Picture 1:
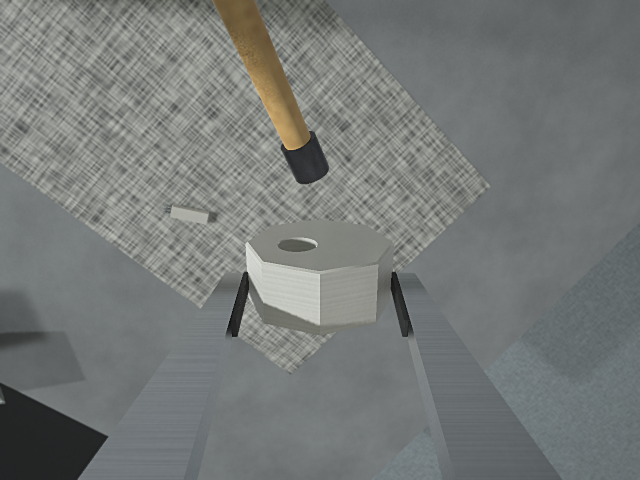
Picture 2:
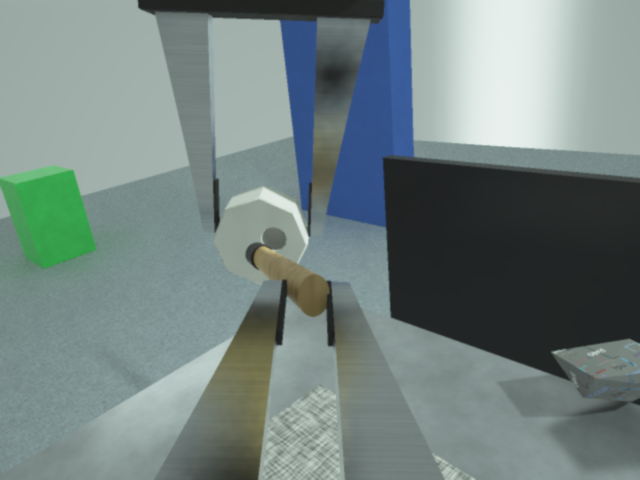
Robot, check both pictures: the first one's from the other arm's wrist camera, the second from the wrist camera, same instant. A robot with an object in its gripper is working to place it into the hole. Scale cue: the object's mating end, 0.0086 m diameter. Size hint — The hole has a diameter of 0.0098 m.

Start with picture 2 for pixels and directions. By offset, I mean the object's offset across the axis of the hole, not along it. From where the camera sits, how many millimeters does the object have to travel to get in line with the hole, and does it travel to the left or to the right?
4.5 mm, to the right

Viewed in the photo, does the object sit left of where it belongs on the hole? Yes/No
Yes

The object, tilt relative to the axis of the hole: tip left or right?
Left

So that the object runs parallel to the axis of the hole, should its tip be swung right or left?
Right

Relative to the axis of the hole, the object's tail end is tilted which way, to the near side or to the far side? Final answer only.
Near side

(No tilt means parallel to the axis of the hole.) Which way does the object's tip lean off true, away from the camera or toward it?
Away

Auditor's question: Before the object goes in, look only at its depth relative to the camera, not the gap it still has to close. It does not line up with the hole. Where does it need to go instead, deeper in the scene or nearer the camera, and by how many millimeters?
Deeper in the scene, 0.7 mm

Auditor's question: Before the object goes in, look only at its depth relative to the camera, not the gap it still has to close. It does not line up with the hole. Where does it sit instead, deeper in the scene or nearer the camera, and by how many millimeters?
Nearer the camera, 0.7 mm

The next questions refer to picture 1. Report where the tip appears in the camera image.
(312, 174)

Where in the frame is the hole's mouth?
(297, 244)

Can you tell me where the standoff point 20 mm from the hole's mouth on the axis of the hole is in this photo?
(295, 165)

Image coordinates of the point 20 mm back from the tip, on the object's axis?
(277, 96)

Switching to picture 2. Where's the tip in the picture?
(256, 253)

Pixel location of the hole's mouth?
(273, 239)

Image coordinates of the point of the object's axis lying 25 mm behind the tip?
(275, 267)

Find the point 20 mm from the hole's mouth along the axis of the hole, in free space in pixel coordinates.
(267, 261)

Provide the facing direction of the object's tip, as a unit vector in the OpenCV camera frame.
[-0.35, -0.14, 0.93]

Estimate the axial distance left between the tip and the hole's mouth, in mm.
18.4

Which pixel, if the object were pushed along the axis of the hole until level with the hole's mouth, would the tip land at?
(263, 234)

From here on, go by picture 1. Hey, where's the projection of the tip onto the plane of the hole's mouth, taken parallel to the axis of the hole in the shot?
(313, 247)
